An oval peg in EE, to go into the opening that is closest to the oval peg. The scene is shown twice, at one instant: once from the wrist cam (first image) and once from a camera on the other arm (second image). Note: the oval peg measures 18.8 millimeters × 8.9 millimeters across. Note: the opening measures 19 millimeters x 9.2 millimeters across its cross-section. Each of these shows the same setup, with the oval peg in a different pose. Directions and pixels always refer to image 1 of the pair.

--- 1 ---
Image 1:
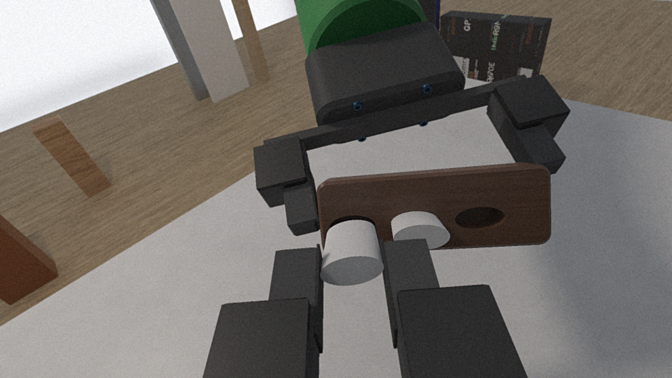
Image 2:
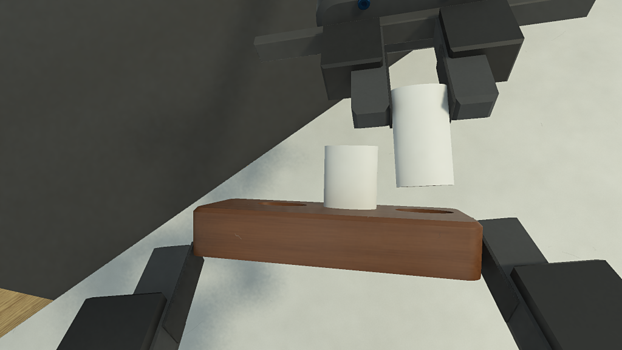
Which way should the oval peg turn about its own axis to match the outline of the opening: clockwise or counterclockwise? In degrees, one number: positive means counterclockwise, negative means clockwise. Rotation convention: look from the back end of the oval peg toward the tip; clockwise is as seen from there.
-5
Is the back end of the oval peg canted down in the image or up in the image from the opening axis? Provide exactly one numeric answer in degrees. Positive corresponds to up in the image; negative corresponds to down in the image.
-5
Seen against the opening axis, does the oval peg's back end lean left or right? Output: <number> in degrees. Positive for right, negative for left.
5
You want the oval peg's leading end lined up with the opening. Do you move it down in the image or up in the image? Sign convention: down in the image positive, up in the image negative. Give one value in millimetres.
0.1
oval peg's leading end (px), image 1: (350, 231)

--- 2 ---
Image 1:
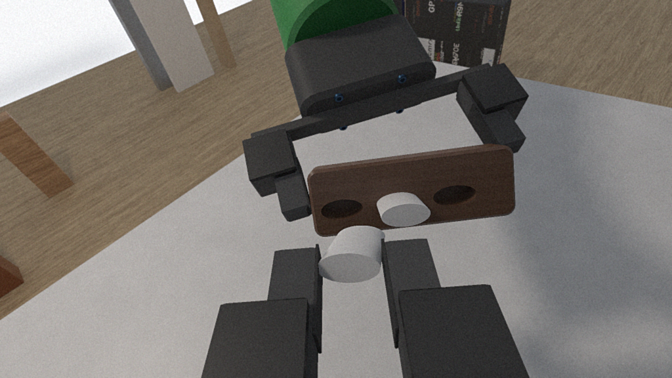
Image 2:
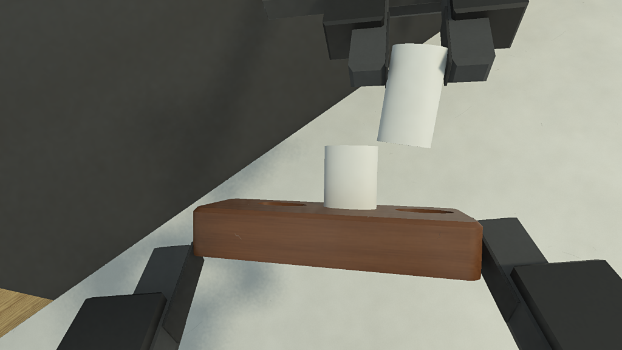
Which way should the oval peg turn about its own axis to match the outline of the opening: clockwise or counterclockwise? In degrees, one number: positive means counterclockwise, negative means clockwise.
3
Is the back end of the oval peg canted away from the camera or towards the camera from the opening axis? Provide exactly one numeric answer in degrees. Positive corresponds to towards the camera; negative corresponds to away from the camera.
3
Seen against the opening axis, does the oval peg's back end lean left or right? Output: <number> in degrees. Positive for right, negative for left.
-8
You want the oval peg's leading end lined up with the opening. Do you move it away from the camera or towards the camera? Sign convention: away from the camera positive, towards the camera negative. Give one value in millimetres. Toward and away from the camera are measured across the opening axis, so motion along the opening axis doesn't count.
-5.3
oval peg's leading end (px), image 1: (360, 236)

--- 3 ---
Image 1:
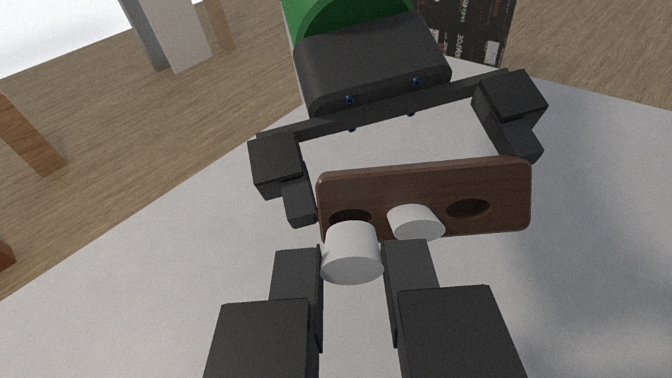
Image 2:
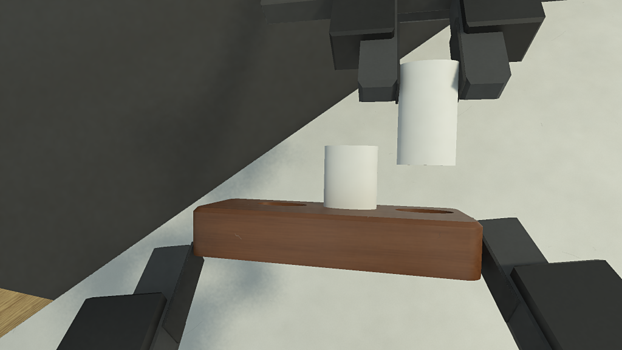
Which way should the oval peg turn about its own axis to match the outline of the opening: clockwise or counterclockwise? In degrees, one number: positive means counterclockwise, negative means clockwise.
0
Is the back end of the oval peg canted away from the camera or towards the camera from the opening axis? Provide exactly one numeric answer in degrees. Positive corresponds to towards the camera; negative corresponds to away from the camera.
0
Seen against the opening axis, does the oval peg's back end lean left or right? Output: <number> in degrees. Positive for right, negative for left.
0
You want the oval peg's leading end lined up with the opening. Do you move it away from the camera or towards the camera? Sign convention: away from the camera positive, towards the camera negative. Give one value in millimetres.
0.0
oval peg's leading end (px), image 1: (350, 231)

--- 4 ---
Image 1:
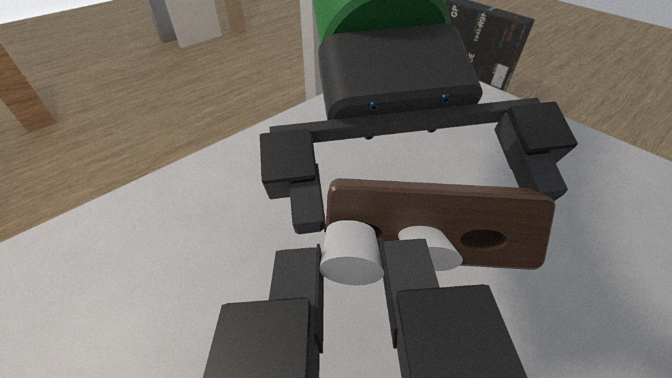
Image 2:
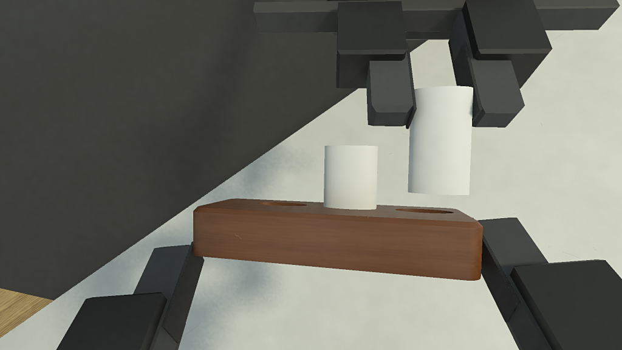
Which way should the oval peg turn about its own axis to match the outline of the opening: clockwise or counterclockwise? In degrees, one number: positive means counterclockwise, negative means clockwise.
2
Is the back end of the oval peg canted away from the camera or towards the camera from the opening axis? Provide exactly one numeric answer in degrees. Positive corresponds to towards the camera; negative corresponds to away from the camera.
0
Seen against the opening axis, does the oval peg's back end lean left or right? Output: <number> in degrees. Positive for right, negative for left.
0
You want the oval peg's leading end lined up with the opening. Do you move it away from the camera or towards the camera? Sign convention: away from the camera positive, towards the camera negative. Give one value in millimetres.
3.2
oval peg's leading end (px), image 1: (350, 231)
